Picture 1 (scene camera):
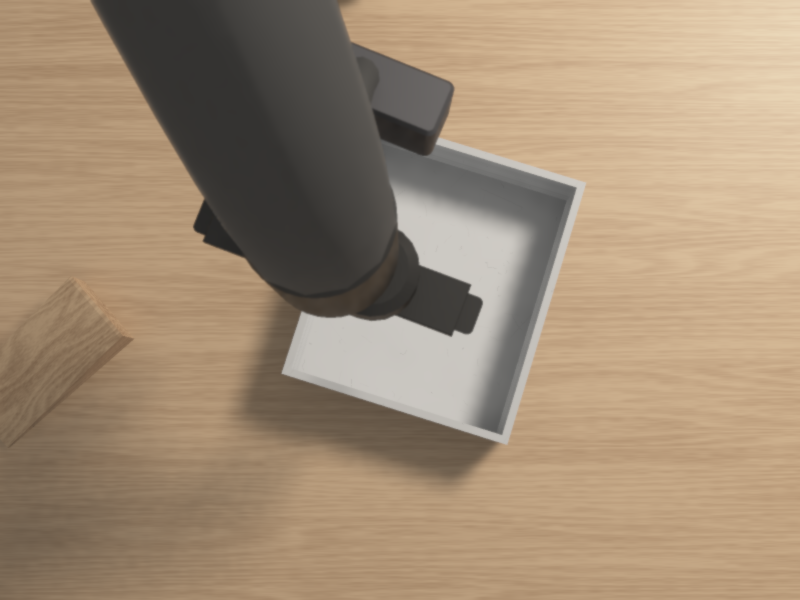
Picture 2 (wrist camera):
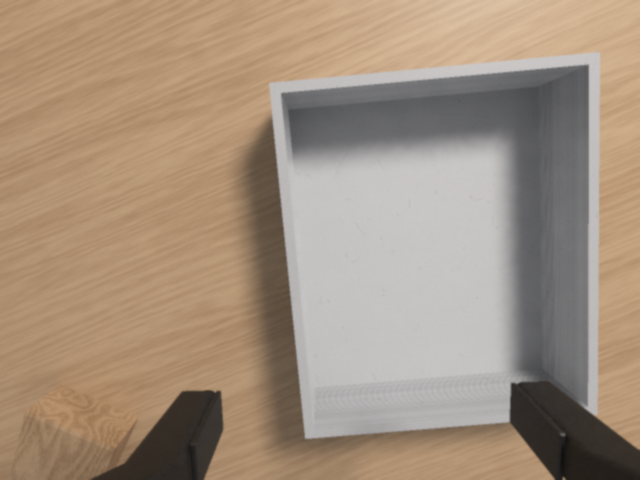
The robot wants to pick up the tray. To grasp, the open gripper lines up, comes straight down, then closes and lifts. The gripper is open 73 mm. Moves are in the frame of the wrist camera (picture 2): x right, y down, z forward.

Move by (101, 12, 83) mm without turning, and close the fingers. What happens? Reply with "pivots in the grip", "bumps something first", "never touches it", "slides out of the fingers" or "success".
success

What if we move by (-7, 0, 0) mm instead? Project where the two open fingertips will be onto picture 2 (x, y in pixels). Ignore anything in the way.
(196, 409) and (483, 401)

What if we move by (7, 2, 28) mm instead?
(265, 381) and (491, 375)

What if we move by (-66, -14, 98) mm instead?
(135, 298) and (283, 294)

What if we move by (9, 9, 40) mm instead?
(275, 388) and (481, 382)

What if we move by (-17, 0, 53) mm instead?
(211, 352) and (401, 347)

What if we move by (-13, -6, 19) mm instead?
(195, 364) and (437, 358)

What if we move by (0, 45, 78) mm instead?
(264, 437) and (428, 433)
